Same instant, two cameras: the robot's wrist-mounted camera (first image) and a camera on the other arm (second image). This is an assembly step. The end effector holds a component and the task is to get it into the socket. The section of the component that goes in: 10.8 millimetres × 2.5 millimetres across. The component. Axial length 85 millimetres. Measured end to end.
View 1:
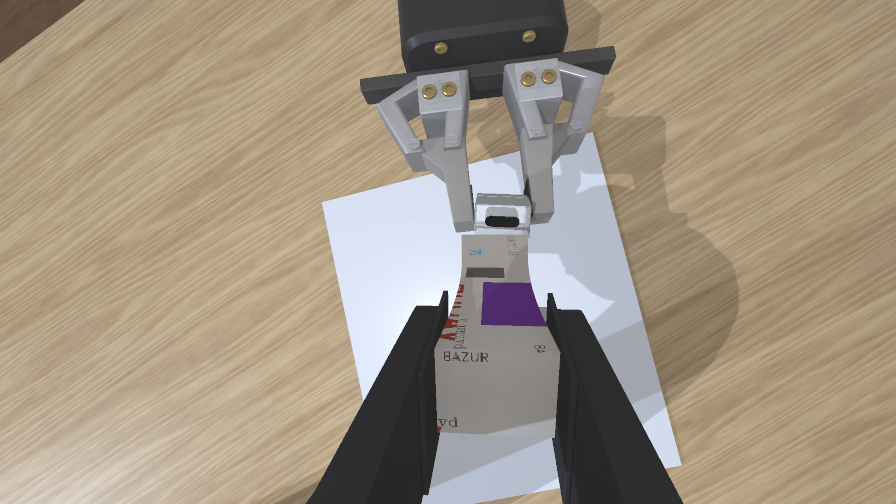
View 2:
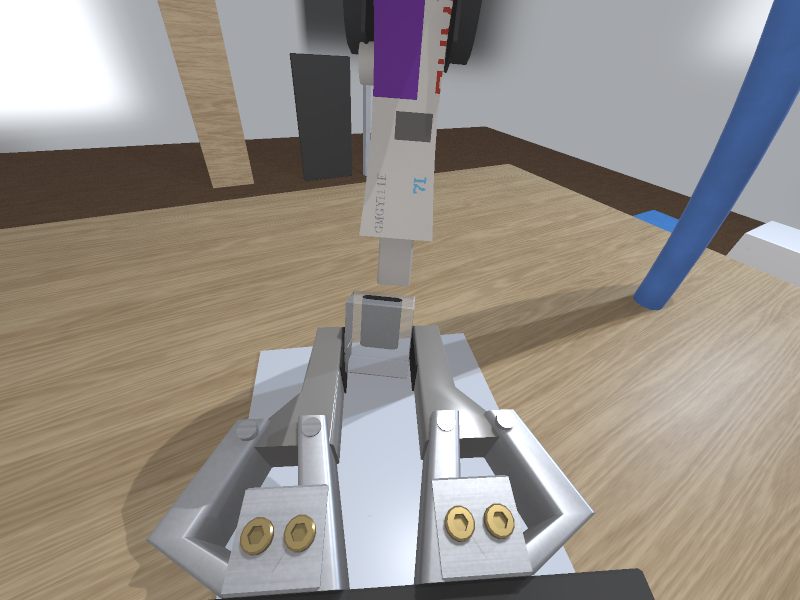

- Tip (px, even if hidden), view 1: [494, 245]
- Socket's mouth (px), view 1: [502, 221]
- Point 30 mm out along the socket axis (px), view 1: [503, 245]
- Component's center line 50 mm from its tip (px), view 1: [494, 306]
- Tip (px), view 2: [393, 284]
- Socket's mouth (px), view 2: [382, 298]
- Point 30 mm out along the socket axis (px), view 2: [389, 195]
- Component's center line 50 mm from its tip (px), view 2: [405, 112]
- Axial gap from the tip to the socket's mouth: 2.4 mm
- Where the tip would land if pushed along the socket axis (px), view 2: [392, 291]
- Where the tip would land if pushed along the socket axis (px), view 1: [494, 243]

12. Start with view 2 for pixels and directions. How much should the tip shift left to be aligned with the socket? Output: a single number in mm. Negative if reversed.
3.2

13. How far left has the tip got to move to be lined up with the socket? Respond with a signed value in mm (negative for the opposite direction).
3.2

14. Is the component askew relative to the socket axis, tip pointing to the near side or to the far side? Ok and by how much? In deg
Near side, 1°

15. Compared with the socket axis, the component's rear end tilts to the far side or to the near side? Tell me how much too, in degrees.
Far side, 1°

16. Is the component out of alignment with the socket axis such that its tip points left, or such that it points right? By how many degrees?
0°

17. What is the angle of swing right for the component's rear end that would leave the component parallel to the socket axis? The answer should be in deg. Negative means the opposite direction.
0

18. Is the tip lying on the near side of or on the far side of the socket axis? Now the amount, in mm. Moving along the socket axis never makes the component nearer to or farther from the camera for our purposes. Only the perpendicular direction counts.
Far side, 8.0 mm
